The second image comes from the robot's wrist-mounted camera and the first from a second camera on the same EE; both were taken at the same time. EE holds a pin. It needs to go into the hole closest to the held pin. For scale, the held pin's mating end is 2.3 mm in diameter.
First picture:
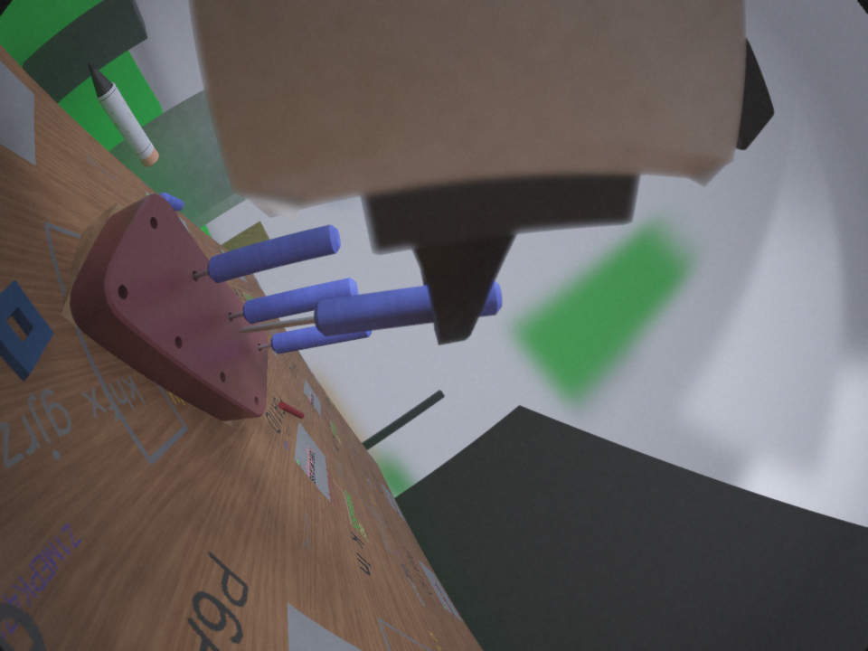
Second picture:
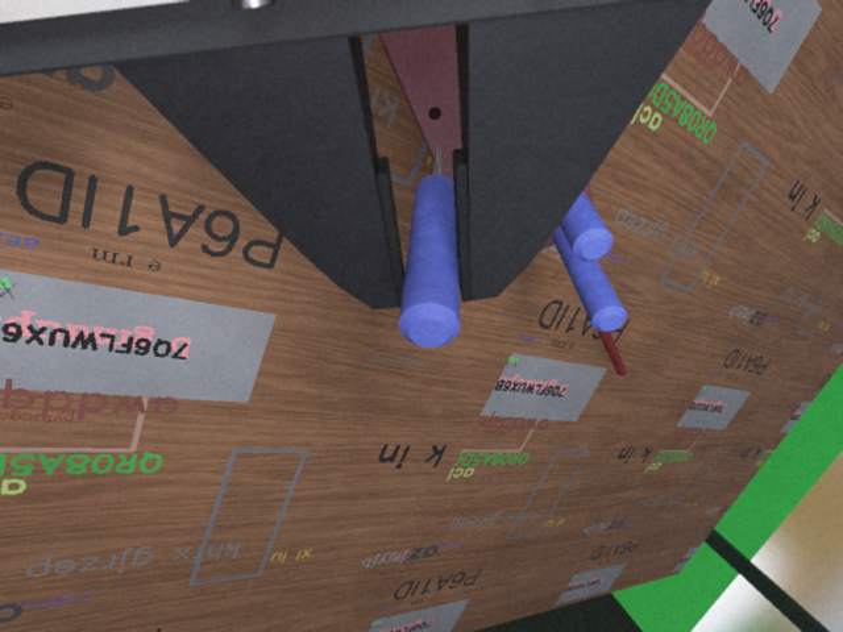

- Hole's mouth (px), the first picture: (178, 342)
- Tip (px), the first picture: (237, 331)
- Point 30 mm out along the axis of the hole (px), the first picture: (243, 327)
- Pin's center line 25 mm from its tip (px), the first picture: (303, 321)
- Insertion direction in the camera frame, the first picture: [-0.98, 0.18, -0.06]
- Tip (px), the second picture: (439, 146)
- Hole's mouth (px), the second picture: (435, 113)
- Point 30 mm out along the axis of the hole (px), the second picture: (441, 146)
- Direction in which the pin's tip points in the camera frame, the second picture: [0.05, -0.67, 0.74]
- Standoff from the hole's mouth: 27.2 mm
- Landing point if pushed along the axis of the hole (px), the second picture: (433, 116)
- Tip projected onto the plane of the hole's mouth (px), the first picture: (179, 345)
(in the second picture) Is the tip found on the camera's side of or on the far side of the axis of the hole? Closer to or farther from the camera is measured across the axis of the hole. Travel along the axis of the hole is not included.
Far side
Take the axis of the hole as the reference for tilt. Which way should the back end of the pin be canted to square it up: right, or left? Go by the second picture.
It should be canted right.
